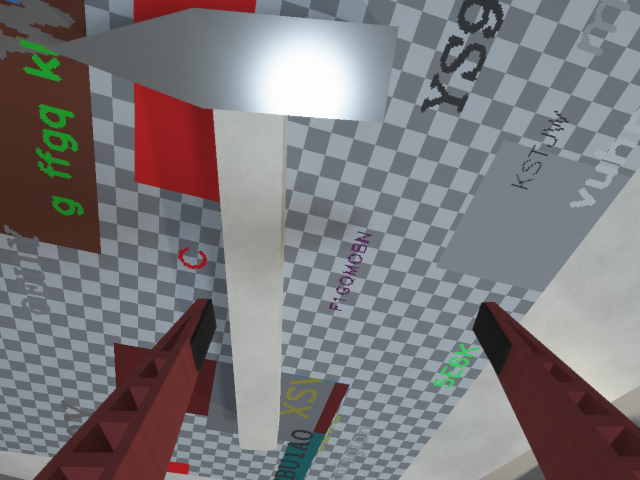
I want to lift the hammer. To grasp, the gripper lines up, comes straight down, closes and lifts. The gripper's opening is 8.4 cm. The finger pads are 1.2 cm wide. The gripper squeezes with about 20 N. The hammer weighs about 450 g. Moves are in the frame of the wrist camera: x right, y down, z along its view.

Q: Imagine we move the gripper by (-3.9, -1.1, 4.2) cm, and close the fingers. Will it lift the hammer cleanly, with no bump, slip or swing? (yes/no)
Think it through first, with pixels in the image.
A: Open fingertips: (156, 267) and (345, 270)
Their height above the table: 1.3 cm
Way in: clear.
The fingers overlap it by 0.7 cm from their tips.
Width at the pads: 2.3 cm
Once gripped, the pads press on it about 5° from head-on.
Weight: about 450 g
Center of mass: (260, 108), 6.8 cm horizontally from the middle of where it's gripped
That's more twist than the pads can resist.
Answer: no
